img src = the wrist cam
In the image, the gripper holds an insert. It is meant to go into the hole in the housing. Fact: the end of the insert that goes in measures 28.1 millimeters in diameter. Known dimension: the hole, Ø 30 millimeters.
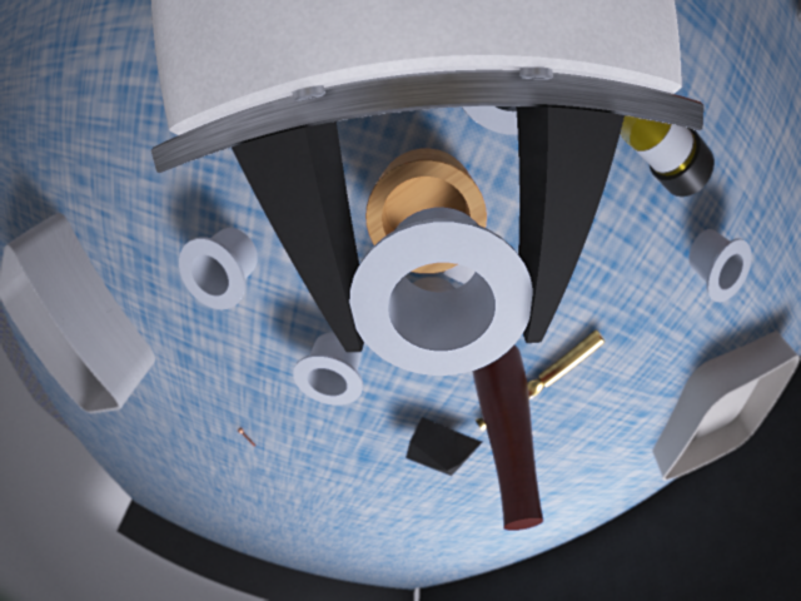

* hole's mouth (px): [426, 220]
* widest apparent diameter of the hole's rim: 89 px
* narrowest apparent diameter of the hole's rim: 83 px
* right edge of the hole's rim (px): [470, 219]
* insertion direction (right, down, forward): [0.07, -0.55, 0.83]
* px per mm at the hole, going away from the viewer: 2.8
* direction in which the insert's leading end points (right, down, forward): [0.07, -0.55, 0.83]
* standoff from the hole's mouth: 24.8 mm
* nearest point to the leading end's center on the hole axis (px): [425, 250]
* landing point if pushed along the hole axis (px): [436, 225]
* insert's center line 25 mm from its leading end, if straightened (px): [442, 310]
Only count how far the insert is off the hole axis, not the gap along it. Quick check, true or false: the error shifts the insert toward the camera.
False
